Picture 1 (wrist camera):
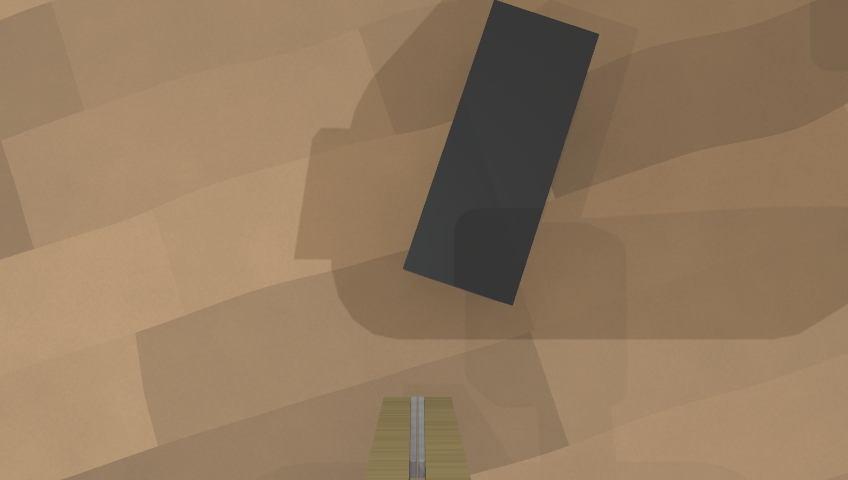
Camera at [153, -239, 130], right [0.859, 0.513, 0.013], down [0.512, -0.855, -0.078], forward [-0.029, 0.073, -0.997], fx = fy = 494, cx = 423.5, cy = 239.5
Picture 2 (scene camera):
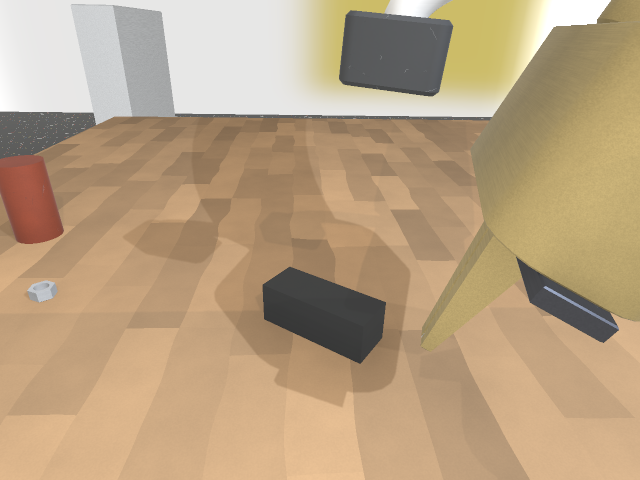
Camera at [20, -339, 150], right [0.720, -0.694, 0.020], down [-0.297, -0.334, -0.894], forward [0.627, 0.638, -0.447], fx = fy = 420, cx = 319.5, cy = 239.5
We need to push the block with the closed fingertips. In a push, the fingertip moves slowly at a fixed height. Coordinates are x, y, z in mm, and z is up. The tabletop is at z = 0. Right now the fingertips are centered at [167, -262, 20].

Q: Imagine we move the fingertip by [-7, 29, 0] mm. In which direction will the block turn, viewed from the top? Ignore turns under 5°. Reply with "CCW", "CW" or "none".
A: none
